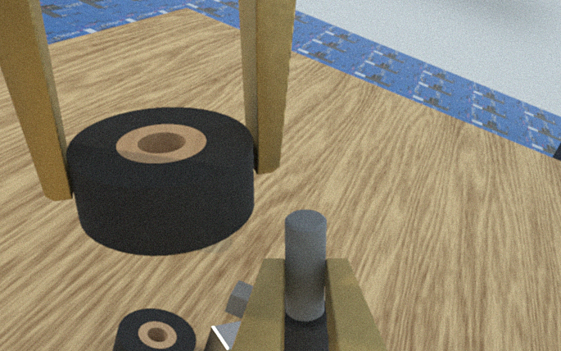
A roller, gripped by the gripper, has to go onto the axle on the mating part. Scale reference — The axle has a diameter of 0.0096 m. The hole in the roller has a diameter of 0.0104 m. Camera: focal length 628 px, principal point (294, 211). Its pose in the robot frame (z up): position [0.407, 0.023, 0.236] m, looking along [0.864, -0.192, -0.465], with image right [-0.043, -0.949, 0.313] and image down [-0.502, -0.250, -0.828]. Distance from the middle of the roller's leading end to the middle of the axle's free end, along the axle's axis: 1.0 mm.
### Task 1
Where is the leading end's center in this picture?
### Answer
(168, 207)
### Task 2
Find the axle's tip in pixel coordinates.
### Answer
(305, 218)
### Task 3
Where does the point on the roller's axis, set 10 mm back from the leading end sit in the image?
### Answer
(164, 169)
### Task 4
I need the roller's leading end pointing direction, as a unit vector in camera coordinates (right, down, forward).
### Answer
[-0.01, 0.85, 0.53]
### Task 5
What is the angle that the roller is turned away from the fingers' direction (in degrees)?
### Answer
2
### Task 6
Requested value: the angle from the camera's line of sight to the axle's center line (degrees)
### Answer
60
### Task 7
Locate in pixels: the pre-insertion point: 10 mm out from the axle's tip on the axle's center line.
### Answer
(306, 178)
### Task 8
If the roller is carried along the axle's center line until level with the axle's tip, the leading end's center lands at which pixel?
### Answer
(169, 211)
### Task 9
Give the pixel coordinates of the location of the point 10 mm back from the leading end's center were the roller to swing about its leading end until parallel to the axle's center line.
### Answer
(164, 168)
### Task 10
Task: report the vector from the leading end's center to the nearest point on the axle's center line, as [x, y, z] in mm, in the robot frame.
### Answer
[-4.7, -29.8, 9.8]
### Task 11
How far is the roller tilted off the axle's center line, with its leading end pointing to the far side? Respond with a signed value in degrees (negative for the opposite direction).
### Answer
+2
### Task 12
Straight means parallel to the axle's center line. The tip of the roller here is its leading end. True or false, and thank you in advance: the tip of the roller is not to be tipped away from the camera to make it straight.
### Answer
True
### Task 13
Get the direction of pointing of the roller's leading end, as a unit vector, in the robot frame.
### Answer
[0.04, -0.30, -0.95]
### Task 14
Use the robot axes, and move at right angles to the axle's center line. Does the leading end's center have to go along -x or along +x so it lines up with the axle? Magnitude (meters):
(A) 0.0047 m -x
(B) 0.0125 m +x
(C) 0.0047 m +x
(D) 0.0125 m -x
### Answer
A
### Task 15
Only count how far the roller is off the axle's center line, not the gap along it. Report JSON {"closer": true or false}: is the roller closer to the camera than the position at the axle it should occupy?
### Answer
{"closer": false}
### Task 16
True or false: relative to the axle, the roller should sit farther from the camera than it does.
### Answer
False
